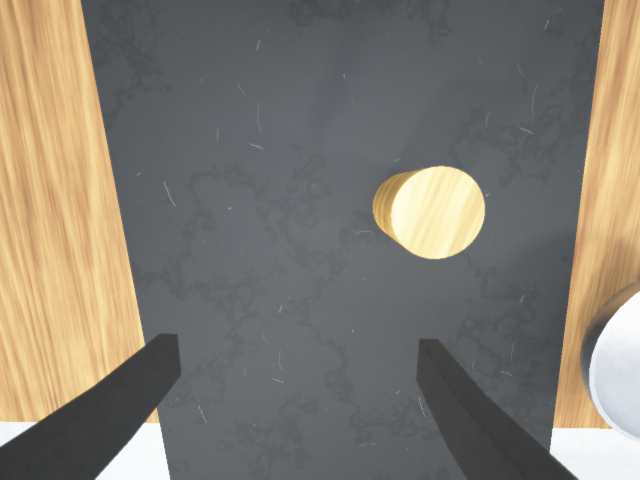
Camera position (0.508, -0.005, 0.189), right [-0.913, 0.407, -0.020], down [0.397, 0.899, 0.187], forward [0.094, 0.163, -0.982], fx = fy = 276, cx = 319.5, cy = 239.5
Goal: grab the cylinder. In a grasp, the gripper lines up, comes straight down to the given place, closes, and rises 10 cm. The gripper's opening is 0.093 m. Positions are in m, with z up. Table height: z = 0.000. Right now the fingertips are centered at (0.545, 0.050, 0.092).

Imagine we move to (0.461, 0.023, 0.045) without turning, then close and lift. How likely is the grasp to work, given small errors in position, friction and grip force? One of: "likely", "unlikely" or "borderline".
borderline
